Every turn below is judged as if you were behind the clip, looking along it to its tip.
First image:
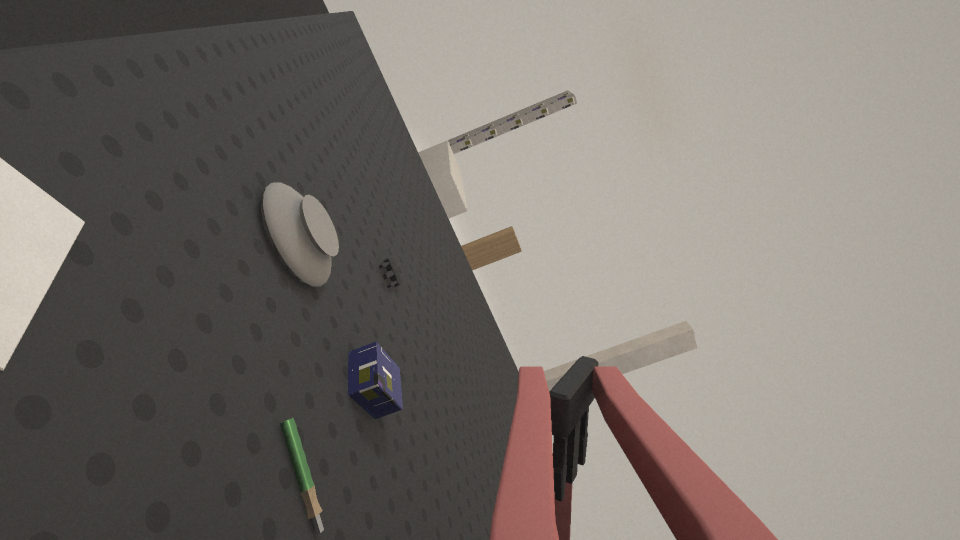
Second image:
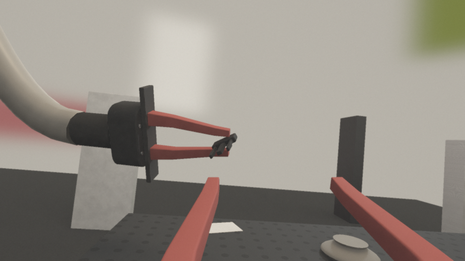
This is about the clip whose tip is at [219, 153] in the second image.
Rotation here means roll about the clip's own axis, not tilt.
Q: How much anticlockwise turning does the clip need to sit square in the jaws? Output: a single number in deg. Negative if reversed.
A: +31
